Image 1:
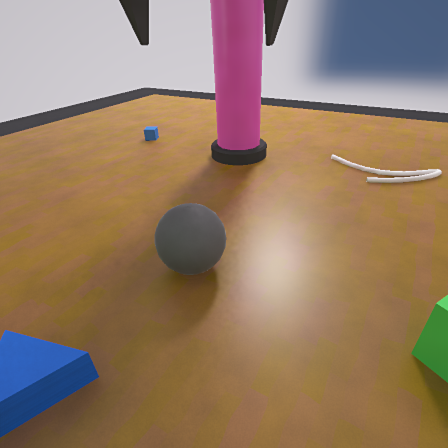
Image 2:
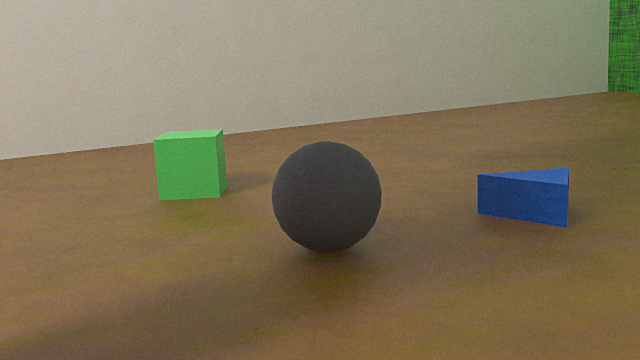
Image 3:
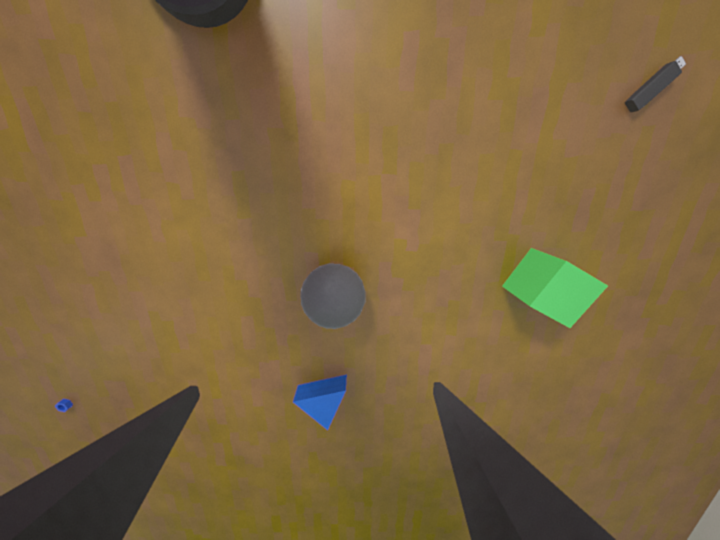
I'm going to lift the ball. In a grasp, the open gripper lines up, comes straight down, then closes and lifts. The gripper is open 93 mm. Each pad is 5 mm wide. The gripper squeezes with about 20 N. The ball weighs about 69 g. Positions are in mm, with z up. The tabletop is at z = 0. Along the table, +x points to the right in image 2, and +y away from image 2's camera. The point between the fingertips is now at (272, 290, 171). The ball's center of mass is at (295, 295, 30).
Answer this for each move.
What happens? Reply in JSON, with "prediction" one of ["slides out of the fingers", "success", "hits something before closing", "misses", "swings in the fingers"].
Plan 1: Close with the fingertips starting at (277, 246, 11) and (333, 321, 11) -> {"prediction": "success"}
